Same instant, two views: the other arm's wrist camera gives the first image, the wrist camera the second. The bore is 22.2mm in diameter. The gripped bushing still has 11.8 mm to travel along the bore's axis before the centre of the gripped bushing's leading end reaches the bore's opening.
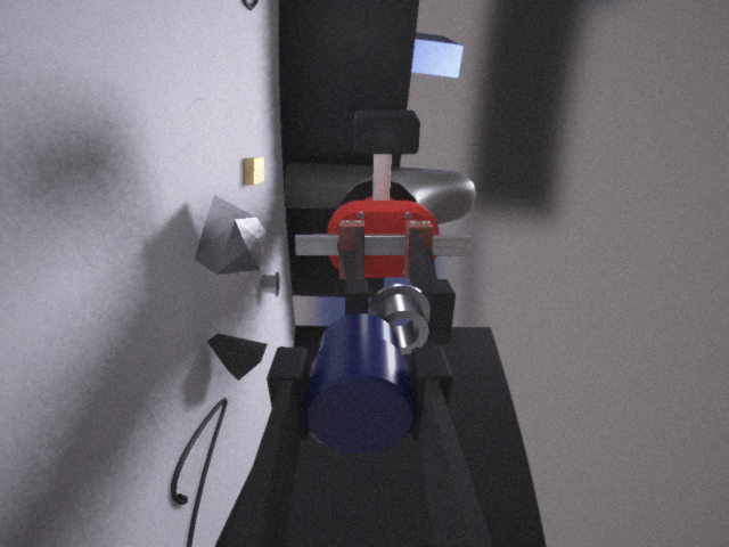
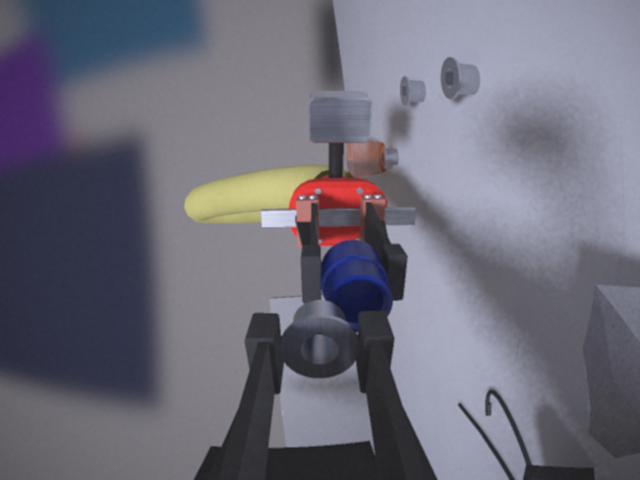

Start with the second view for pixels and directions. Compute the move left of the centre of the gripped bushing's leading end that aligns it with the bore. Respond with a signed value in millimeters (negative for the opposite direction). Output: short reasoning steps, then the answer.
Leading end at (319, 322), bore at (359, 305)
Gap along the axis ≈ 11.8 mm
Pushed straight in, it lands at (318, 307)
Its miss has a component of 40.7 px left
Scale that way ≈ 2.29 px/mm
Offset = 40.7 / 2.29 = 17.8 mm
Answer: -17.8
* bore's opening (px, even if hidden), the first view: (359, 348)
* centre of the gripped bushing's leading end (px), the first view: (403, 333)
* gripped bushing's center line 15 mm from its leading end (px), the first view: (399, 316)
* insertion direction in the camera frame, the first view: [0.00, 0.34, -0.94]
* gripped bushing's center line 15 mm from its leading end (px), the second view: (319, 345)
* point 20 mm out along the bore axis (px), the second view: (365, 331)
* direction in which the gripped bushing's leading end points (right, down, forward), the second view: [0.00, -0.31, 0.95]
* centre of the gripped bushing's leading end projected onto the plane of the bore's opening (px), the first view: (406, 349)

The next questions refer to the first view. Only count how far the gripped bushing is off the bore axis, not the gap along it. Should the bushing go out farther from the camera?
No

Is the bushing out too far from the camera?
Yes
